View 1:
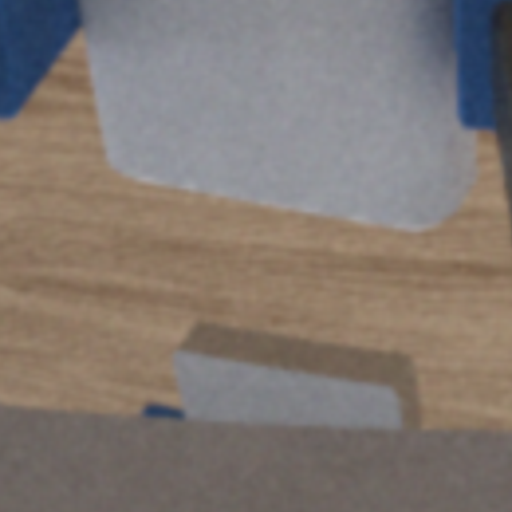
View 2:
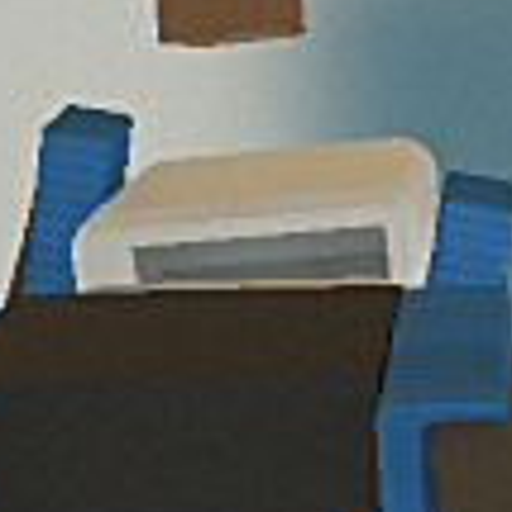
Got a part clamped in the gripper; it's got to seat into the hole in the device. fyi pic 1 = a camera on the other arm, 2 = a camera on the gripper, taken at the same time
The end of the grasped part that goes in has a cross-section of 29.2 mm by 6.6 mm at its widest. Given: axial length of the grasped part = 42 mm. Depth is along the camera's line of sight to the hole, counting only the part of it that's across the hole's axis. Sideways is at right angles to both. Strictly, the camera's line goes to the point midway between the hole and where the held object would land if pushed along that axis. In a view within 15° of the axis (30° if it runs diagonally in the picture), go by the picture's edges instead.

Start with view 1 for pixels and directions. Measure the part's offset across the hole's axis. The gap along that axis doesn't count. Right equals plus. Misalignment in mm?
-1.0 mm

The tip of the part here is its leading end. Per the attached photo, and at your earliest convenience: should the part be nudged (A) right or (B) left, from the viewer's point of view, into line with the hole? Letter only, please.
A

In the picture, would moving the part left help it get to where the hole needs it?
No

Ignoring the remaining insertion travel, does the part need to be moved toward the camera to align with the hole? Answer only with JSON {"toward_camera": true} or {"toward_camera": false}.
{"toward_camera": true}

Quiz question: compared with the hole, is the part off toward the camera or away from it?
Away from it
